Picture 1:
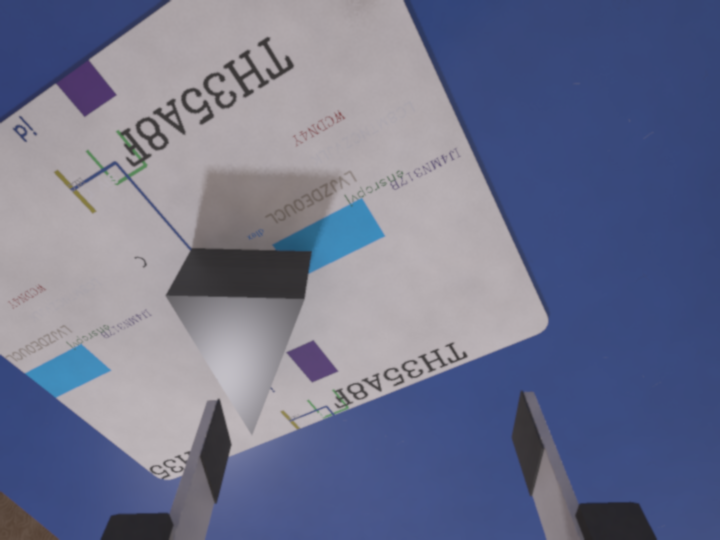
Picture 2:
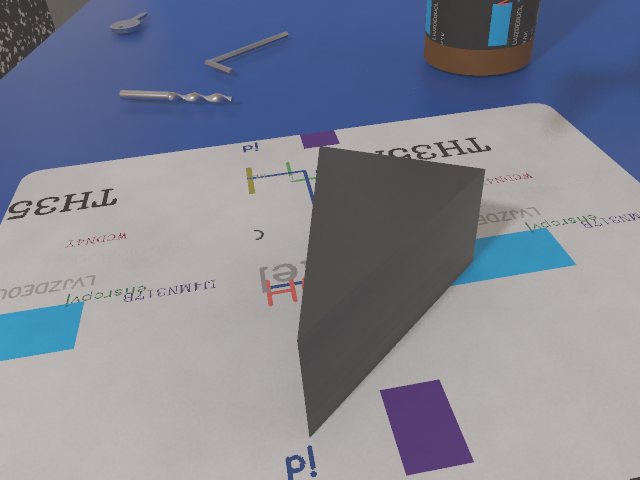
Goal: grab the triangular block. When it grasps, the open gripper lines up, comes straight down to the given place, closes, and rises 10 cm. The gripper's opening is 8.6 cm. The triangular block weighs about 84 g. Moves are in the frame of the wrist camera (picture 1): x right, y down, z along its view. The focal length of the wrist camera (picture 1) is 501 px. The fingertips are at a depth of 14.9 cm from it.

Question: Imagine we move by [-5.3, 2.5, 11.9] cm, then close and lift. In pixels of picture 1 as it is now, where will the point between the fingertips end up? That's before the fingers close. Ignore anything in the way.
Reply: [265, 399]

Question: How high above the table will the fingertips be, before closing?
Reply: 1.7 cm

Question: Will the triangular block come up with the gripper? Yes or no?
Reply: Yes

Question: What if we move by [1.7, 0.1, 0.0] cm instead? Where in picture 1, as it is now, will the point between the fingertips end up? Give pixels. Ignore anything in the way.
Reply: [426, 420]

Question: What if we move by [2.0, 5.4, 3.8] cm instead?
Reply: [422, 533]

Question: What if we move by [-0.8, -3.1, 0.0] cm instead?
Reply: [342, 312]

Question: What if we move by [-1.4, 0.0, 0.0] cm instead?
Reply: [324, 418]

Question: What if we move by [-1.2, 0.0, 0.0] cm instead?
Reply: [331, 418]

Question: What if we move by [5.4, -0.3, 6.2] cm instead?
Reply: [494, 366]

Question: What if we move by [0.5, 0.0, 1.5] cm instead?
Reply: [384, 404]
